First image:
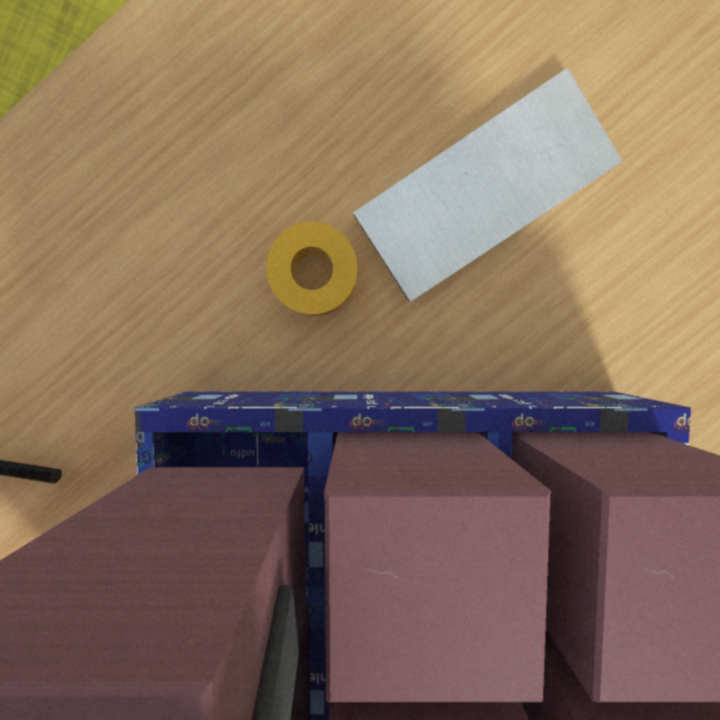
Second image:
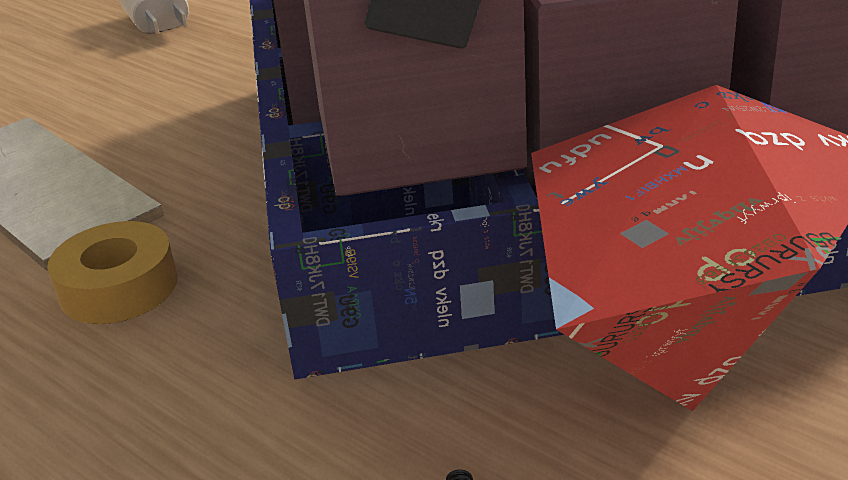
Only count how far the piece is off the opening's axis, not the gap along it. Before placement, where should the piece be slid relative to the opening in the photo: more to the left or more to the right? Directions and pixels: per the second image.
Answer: It should be slid more to the left.
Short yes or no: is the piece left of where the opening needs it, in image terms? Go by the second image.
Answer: No
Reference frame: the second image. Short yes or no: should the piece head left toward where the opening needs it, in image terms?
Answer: Yes
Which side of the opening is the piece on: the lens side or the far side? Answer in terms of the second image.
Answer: the far side
